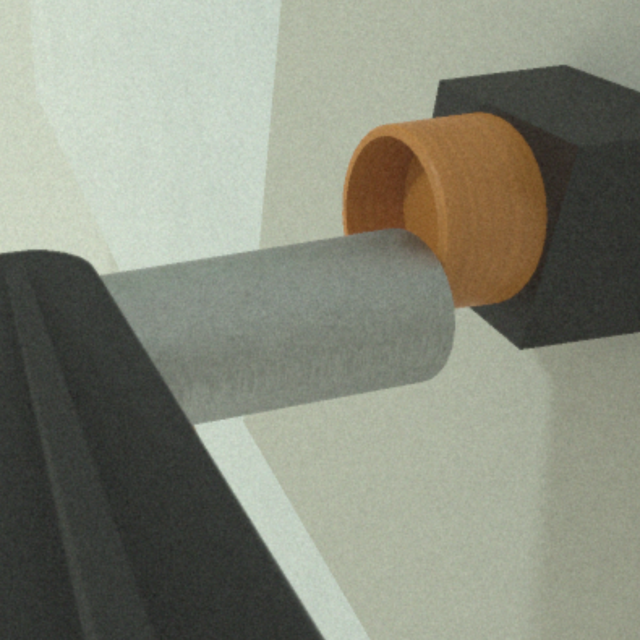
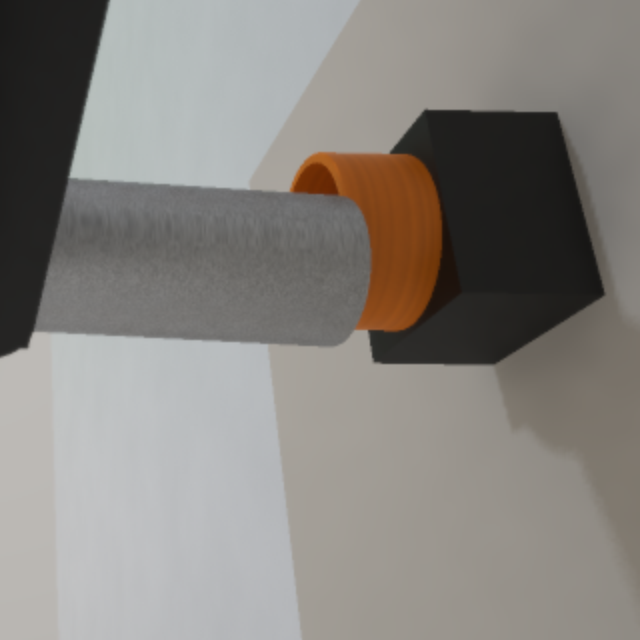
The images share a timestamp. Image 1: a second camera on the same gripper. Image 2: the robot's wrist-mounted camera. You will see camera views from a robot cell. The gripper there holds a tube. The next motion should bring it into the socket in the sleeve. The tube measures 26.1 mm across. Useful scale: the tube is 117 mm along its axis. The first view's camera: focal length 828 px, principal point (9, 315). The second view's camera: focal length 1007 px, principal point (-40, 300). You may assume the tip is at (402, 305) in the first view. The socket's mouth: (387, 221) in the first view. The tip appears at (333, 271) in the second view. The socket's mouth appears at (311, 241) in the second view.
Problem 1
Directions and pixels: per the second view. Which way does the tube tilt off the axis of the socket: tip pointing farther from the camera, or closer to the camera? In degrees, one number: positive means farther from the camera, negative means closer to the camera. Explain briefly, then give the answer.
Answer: If it were straight, the tube would be seen about 68° from end-on
It's seen about 65° from end-on
Its rear end leans 68 - 65 = 3° closer to the camera, so its tip points farther from the camera
Answer: 3
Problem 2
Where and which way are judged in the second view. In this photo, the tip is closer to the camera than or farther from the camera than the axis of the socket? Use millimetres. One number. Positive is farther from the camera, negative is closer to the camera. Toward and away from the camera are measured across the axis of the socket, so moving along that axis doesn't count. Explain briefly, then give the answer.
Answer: The second view: tip at (333, 271), socket at (311, 241)
The first view: tip at (402, 305), socket at (387, 221)
Let g be the gap along the axis, d the offset away from the second view's camera, and s the offset downward in the second view
s ≈ 5.4 mm
In the second view it looks -3.9 mm out along the axis: 0.94 g + 0.35 d - 0.01 s = -3.9
In the first view it looks 14.2 mm across the axis (down is positive): -0.81 d + 0.58 s = 14.2
Solving: g = 1.0 mm, d = -13.7 mm
Answer: -13.7
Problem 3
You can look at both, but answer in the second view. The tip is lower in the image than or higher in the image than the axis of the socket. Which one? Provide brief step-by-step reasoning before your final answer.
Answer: Tip at (333, 271), socket at (311, 241)
Gap along the axis ≈ 1.0 mm
Pushed straight in, it lands at (339, 271)
Its miss has a component of 30.0 px down in the image
Scale that way ≈ 5.6 px/mm
Offset = 30.0 / 5.6 = 5.4 mm
Answer: lower
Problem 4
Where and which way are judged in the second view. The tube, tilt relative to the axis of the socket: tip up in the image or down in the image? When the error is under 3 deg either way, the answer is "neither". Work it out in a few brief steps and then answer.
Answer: Tip at (333, 271)
30 mm back along its center line: (163, 261)
If it were straight, that would be at (160, 268)
The difference has a component of 6.9 px up in the image
At about 5.86 px/mm, that's 6.9 / 5.86 = 1.2 mm
Its rear end leans asin(1.2 / 30) = 2° that way, so its tip points down in the image
Answer: neither
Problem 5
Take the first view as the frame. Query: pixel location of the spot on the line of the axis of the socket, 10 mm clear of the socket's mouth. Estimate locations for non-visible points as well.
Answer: (331, 229)
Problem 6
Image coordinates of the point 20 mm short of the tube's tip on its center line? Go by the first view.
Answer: (290, 325)
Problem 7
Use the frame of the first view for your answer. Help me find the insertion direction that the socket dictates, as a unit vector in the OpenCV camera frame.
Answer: [0.99, -0.14, 0.07]
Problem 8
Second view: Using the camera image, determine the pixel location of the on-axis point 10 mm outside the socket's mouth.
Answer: (257, 240)
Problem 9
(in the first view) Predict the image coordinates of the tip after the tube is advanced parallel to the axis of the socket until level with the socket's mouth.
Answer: (408, 304)
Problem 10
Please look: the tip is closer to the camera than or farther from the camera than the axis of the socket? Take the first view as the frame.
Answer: closer
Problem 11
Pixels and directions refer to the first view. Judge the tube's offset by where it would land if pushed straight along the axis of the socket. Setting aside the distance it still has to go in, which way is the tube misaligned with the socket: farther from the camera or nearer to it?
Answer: Nearer
